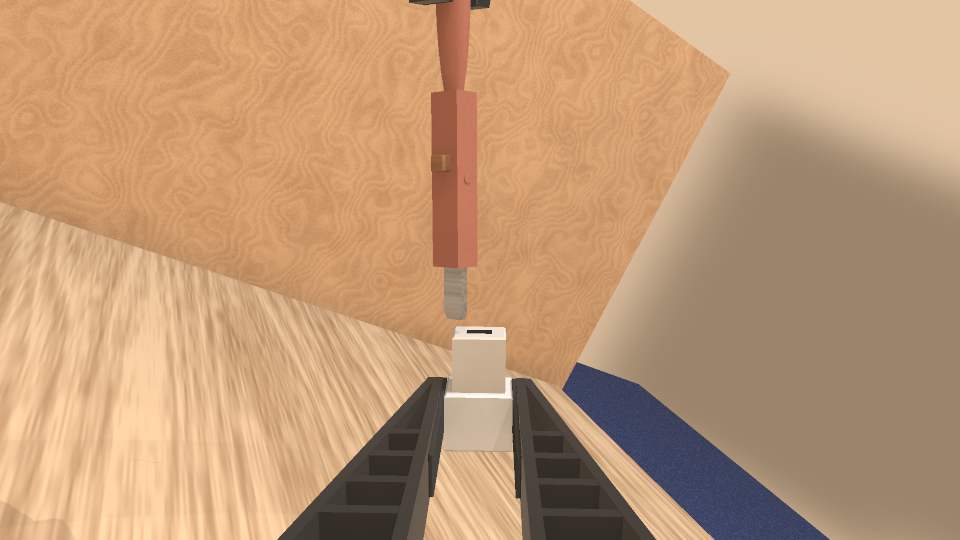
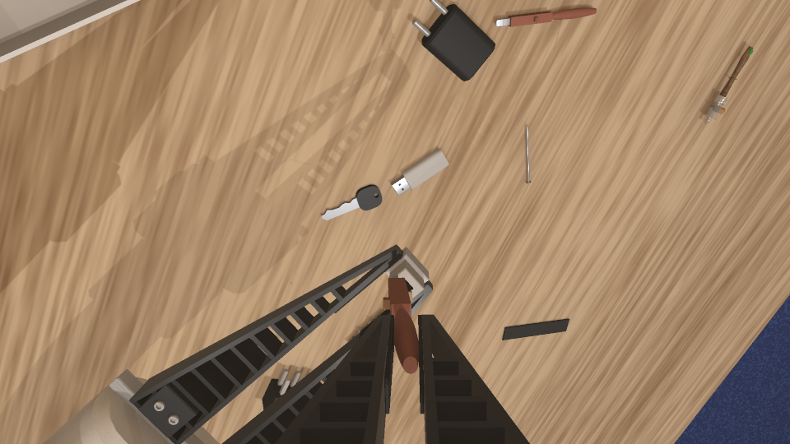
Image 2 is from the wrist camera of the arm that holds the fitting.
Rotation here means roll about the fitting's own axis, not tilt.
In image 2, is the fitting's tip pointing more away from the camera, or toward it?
away
